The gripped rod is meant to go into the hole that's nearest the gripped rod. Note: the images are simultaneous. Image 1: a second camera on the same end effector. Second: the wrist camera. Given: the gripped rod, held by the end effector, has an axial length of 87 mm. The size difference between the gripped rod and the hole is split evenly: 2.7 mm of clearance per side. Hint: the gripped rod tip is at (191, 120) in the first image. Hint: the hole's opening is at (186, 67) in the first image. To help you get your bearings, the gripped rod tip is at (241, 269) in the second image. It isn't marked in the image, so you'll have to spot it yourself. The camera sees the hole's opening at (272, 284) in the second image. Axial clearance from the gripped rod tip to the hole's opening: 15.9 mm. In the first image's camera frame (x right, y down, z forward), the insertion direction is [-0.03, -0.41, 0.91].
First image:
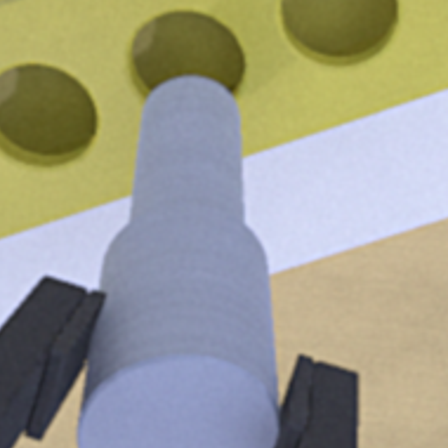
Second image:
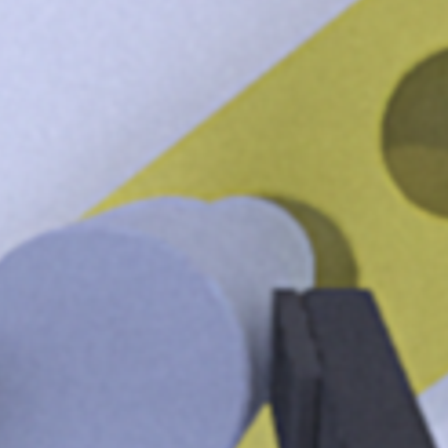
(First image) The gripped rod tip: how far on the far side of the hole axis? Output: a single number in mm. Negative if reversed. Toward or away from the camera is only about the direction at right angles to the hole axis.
3.7
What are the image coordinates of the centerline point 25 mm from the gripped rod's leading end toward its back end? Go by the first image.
(188, 185)
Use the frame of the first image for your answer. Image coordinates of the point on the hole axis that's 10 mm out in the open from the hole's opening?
(180, 86)
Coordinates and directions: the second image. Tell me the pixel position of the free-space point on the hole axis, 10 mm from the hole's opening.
(270, 292)
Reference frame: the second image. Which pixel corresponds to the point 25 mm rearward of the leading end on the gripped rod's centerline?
(211, 291)
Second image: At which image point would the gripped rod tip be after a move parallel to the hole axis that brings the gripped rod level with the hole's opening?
(245, 257)
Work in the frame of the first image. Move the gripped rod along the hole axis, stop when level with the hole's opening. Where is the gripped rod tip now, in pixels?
(199, 87)
